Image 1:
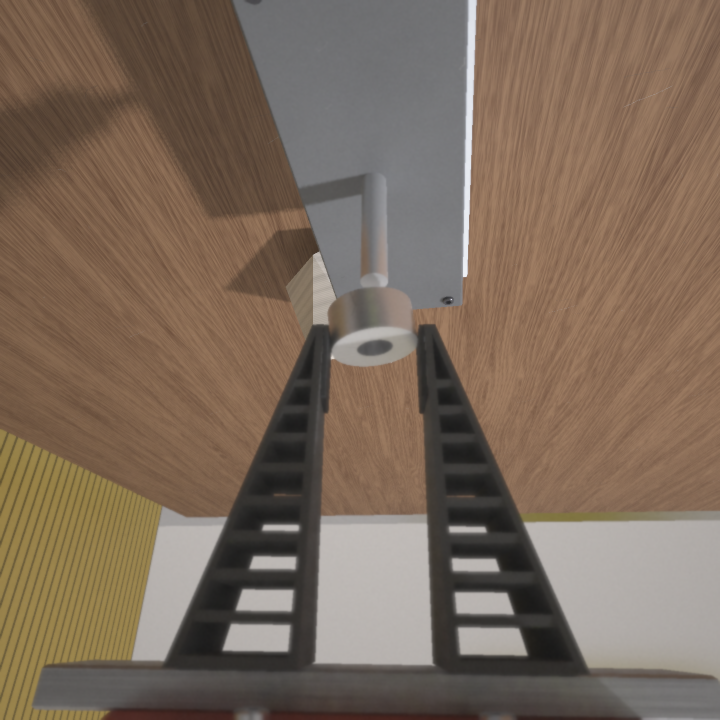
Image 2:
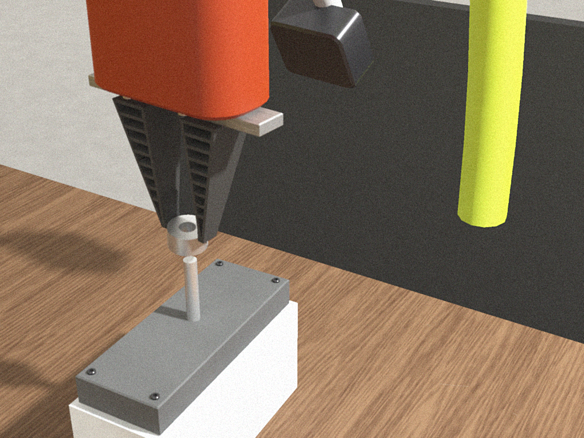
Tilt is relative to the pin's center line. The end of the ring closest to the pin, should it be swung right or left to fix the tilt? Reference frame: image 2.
It should be swung right.

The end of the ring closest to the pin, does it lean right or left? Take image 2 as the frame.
It leans left.

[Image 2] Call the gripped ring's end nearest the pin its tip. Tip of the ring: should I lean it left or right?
Right.

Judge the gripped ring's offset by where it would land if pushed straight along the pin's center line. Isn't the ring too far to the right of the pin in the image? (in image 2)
No

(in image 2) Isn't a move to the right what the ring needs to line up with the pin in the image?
Yes

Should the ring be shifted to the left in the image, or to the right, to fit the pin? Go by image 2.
It should be shifted to the right.

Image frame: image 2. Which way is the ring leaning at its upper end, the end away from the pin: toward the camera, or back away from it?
Toward the camera

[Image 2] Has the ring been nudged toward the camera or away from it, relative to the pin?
Away from it
